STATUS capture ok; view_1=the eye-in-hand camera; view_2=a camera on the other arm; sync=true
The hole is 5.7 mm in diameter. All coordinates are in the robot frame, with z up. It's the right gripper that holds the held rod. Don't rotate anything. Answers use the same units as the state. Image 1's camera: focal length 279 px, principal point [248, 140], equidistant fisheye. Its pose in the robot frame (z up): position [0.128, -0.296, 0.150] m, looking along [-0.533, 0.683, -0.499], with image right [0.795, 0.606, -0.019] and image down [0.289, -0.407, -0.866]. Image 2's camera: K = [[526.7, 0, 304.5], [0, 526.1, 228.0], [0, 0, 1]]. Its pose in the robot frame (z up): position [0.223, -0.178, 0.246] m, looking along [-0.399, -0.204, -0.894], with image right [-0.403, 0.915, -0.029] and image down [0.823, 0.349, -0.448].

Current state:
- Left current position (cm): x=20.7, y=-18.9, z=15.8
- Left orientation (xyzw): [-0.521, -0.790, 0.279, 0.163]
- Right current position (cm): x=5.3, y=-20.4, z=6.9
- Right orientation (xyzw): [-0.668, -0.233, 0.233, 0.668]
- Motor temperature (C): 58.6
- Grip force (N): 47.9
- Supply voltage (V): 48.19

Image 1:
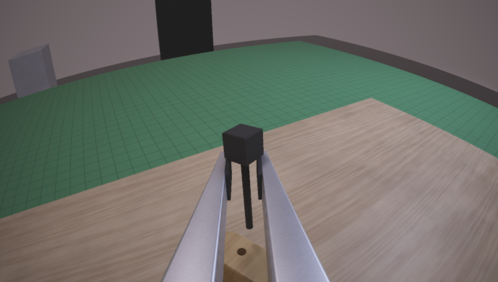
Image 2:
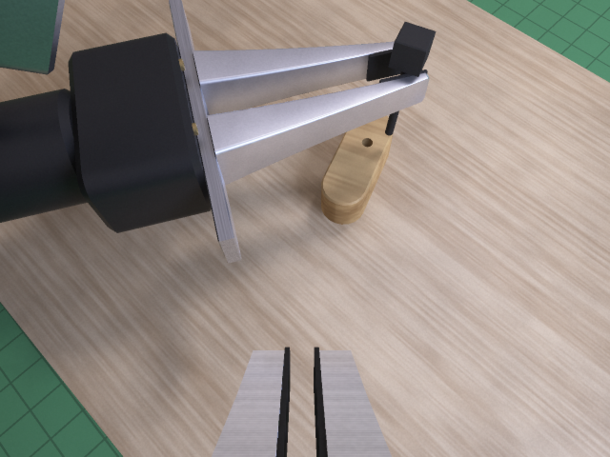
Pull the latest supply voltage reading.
48.19 V
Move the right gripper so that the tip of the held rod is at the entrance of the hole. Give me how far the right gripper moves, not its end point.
x=0.2, y=-1.0, z=-1.1
